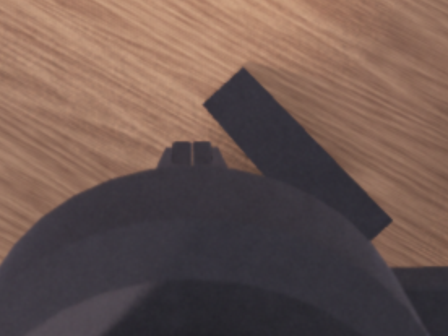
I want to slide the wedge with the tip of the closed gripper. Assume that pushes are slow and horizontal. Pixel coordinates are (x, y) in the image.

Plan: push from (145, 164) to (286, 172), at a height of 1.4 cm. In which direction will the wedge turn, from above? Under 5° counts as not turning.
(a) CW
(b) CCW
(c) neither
a
